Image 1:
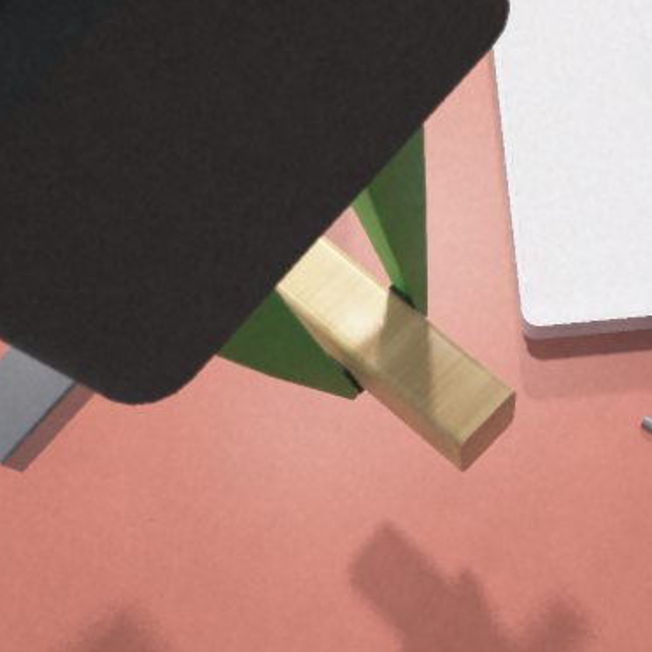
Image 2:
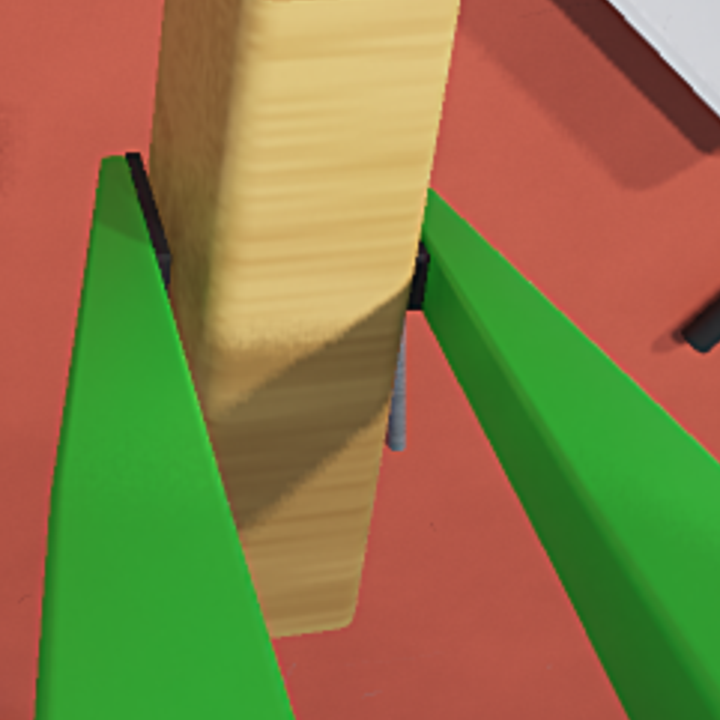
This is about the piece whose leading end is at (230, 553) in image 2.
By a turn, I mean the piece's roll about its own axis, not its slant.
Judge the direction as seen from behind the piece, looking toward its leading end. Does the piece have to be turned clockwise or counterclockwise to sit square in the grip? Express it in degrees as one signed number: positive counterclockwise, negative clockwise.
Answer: -10
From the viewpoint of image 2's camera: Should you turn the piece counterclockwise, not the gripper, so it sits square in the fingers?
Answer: No
